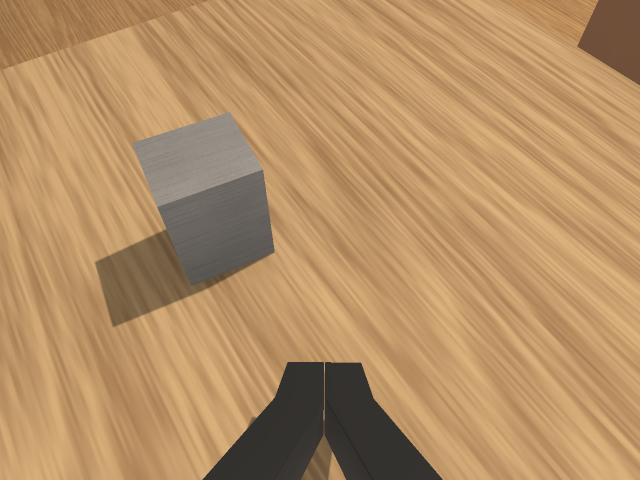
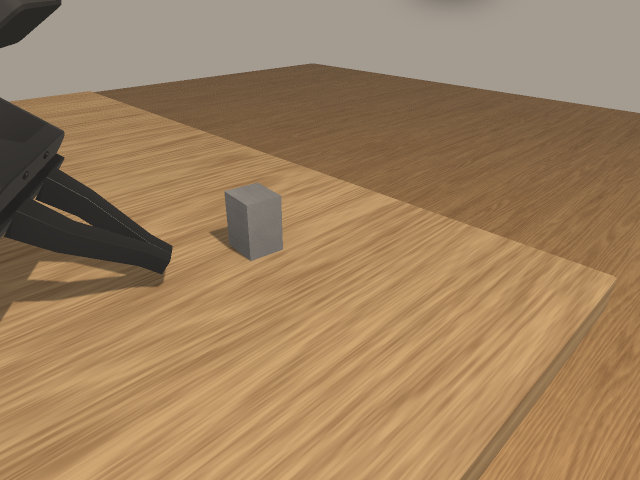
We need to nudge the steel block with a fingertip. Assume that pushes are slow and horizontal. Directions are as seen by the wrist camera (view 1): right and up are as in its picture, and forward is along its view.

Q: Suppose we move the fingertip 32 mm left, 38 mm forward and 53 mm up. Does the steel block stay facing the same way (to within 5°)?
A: No.

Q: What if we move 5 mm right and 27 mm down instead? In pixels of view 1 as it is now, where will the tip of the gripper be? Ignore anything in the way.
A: [341, 478]

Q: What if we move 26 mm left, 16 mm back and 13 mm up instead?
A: [217, 343]
